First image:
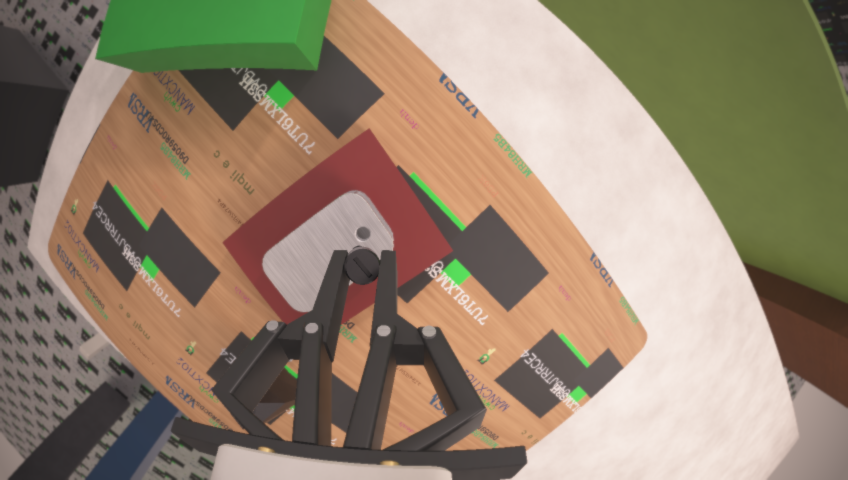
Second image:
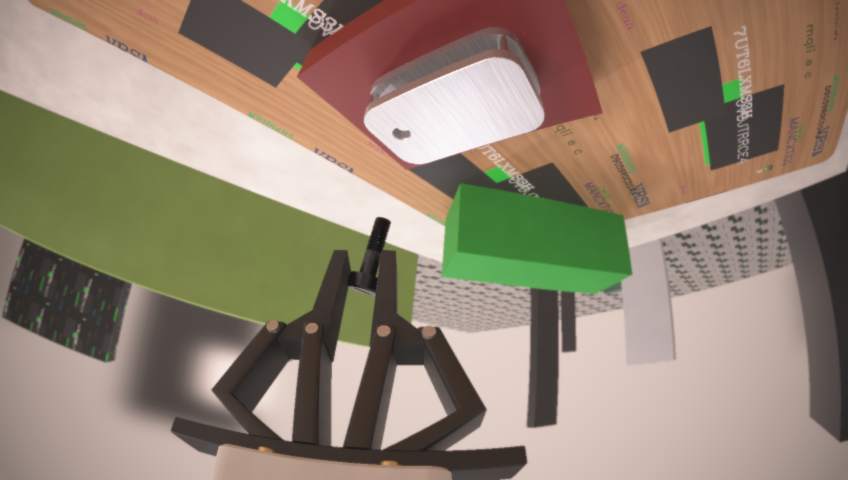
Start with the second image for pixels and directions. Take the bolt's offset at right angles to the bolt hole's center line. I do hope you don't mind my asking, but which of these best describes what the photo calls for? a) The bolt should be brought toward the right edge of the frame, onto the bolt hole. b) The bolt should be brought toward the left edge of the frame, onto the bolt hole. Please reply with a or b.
a

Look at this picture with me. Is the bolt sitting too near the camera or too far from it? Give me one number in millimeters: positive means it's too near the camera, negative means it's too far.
-1.1 mm

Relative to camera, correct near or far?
Near

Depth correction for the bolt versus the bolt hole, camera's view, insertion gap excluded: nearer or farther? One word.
nearer

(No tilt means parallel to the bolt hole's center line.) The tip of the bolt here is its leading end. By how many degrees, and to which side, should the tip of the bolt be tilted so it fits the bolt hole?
7° to the left

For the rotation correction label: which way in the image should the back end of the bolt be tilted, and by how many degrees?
Right, 7°

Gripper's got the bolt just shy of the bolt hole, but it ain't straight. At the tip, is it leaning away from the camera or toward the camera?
Toward

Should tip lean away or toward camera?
away

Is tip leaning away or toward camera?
toward
